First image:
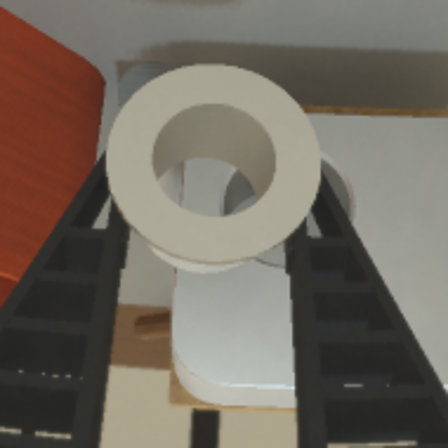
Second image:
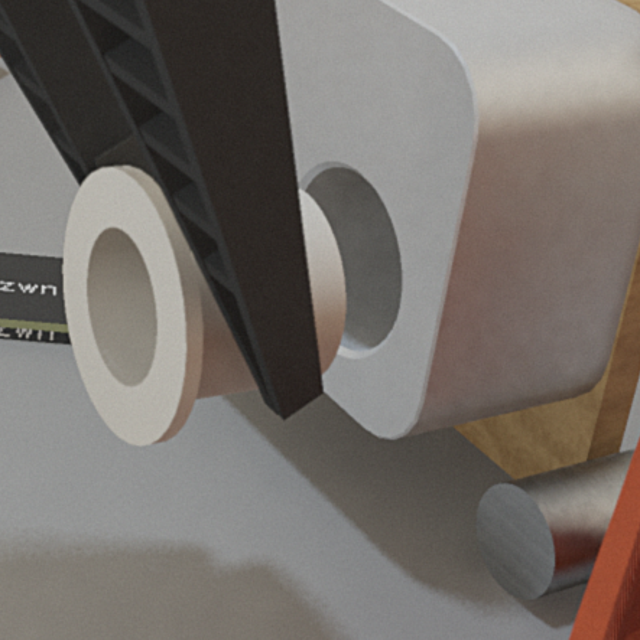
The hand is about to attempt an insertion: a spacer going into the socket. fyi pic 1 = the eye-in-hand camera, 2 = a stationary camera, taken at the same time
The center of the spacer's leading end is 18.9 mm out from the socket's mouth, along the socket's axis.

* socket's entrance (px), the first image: (287,203)
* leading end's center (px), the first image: (204,206)
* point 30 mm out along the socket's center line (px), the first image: (304,142)
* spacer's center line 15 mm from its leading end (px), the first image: (210,175)
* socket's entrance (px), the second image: (341,260)
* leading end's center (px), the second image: (292,282)
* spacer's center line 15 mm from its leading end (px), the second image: (177,299)
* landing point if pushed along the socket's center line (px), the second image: (422,259)
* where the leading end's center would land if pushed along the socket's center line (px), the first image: (203,239)
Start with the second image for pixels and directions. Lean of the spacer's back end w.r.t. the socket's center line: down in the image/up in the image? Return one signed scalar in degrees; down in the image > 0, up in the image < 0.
-2
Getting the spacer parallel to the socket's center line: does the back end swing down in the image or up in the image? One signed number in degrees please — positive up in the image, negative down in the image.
-2
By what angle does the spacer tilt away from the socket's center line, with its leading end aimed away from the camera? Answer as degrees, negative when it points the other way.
-3
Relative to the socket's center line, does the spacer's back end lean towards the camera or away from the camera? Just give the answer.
away
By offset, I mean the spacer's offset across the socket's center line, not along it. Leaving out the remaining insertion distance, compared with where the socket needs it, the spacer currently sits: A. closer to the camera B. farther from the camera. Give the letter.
A
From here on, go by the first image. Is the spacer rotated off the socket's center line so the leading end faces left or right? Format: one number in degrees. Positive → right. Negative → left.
-3
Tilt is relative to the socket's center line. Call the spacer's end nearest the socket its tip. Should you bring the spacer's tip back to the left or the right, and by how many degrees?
The right, 3°
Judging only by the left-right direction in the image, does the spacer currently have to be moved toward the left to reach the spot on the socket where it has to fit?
No
